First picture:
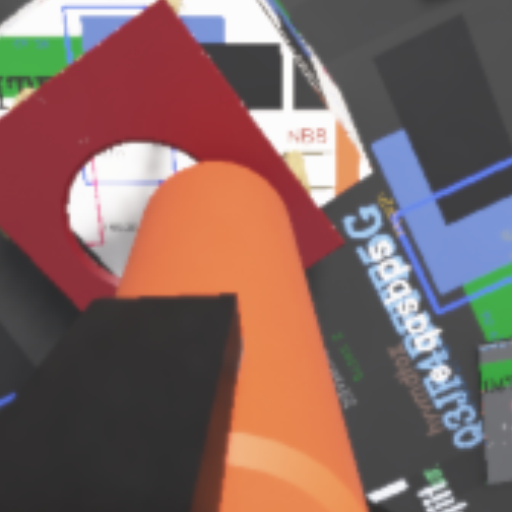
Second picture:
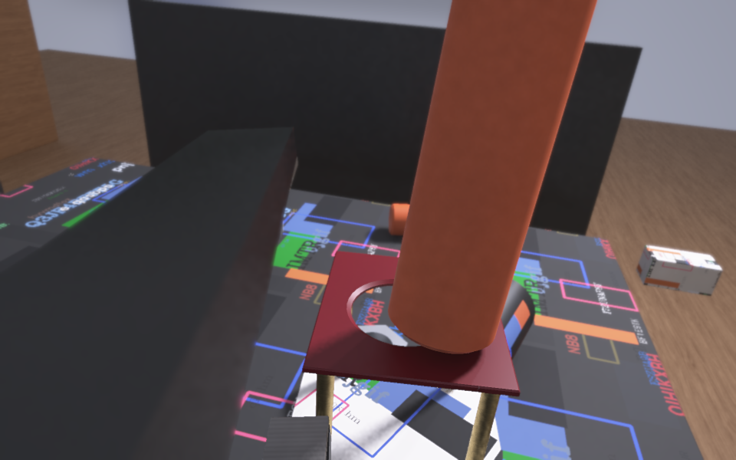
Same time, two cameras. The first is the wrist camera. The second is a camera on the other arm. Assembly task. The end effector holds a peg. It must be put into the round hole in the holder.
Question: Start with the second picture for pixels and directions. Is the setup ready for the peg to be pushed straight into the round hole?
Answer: No. Swing the peg's tail end 4 deg to the left and 7 deg nearer to the camera, pivoting on its leading end. Move the peg 12 mm to the left and 9 mm further from the camera. Then push it straight in.

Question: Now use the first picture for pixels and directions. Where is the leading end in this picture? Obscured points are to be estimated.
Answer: (216, 233)

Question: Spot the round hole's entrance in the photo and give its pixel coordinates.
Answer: (146, 218)

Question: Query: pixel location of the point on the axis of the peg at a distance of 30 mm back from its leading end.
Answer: (215, 277)

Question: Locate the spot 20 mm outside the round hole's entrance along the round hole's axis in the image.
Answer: (138, 258)

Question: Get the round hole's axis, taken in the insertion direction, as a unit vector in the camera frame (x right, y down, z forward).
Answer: [-0.12, -0.49, 0.86]

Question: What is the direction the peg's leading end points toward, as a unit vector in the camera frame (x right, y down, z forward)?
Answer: [-0.13, -0.37, 0.92]

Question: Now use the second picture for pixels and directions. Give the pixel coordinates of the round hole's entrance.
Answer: (402, 309)

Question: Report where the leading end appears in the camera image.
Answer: (439, 325)

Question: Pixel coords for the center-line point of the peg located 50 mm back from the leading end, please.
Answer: (482, 155)

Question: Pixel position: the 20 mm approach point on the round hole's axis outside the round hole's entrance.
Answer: (409, 253)

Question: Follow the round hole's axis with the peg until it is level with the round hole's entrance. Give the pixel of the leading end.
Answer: (438, 334)

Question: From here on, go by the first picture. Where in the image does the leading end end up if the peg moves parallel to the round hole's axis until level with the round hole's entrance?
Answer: (216, 227)

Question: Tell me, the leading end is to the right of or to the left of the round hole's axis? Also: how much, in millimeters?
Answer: Right, 15 mm
